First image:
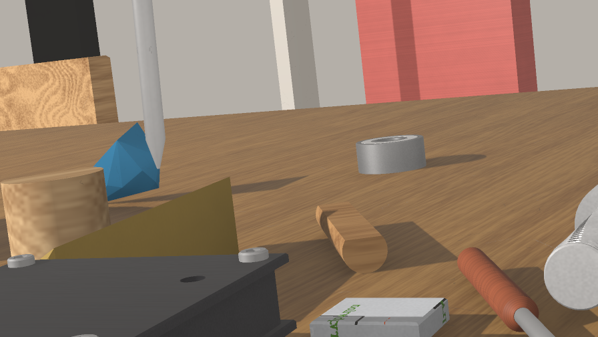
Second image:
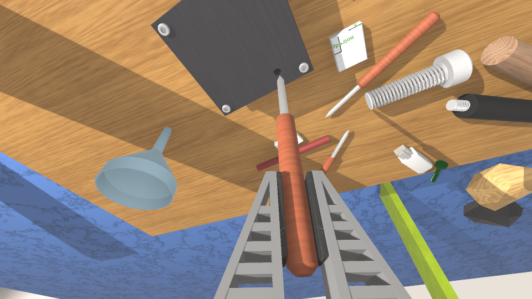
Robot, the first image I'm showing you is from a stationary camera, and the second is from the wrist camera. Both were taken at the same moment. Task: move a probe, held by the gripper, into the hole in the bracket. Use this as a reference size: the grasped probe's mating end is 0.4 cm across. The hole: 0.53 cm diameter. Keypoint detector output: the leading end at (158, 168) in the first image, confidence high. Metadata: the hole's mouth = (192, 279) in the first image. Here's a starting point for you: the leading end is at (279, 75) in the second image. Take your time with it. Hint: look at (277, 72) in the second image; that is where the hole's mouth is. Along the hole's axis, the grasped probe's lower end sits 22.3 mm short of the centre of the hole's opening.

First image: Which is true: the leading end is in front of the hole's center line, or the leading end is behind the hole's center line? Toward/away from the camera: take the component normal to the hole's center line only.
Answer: Behind
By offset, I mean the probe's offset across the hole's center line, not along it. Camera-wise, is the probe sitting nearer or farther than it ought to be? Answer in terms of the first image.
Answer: farther
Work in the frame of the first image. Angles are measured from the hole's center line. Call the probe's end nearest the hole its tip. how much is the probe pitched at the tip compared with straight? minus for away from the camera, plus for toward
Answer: -5°
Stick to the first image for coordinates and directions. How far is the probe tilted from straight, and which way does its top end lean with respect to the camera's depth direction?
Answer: 5 degrees, top end toward the camera
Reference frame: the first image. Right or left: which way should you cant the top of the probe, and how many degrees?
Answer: Left, 2 degrees
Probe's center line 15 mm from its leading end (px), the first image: (151, 94)
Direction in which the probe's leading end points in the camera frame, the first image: [0.07, 0.98, 0.20]
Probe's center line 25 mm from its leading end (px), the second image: (282, 101)
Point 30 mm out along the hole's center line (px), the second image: (281, 93)
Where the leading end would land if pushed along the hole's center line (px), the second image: (277, 61)
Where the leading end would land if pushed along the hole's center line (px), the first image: (172, 276)
